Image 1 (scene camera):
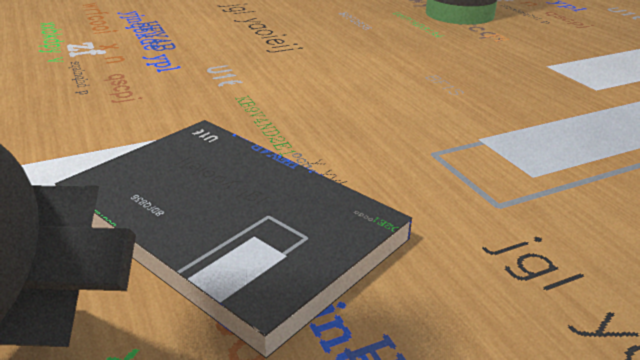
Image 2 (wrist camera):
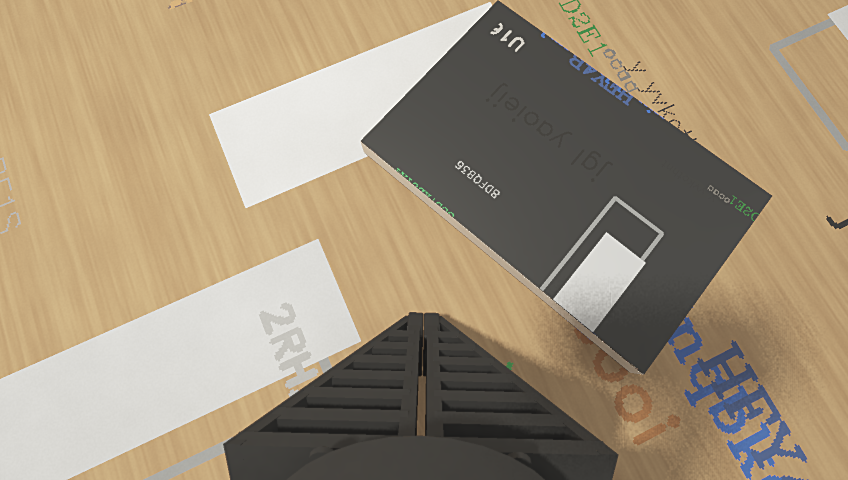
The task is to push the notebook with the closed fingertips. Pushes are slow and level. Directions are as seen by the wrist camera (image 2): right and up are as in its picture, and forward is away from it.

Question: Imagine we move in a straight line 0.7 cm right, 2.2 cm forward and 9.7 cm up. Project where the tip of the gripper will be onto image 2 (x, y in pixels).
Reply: (440, 77)

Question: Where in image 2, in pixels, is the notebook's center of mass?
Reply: (559, 173)

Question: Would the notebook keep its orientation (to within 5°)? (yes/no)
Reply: no
